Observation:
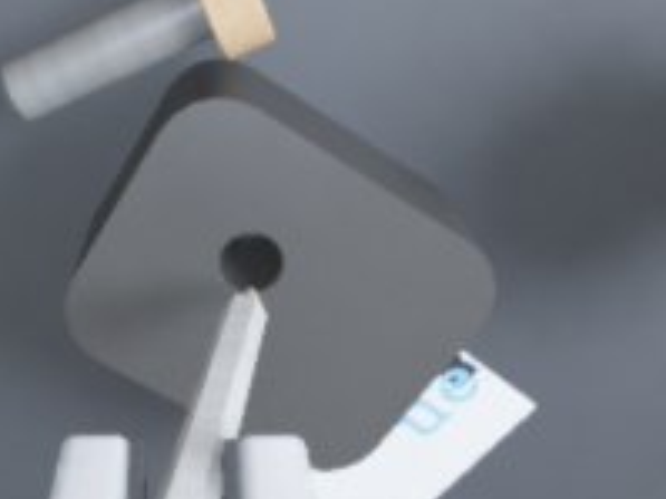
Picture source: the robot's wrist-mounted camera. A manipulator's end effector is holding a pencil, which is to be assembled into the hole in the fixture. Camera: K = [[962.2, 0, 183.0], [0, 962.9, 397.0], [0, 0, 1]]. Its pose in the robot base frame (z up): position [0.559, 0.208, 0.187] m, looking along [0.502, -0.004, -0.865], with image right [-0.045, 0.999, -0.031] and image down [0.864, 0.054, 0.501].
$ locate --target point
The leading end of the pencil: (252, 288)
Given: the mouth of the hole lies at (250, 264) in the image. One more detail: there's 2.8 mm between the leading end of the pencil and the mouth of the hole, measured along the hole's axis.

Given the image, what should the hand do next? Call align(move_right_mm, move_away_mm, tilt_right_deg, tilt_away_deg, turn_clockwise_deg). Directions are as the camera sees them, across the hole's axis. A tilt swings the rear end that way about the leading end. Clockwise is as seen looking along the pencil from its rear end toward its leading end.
align(0.0, -3.4, 8, 1, 0)
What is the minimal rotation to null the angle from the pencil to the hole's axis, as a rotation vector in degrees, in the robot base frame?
[-9, 0, 0]
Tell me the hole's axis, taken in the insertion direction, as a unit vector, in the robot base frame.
[0.00, 0.00, -1.00]
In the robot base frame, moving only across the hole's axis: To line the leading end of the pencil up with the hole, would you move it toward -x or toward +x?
-x
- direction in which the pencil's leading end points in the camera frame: [0.18, -0.49, 0.85]
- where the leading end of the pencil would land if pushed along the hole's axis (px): (251, 281)
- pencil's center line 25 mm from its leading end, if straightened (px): (257, 353)
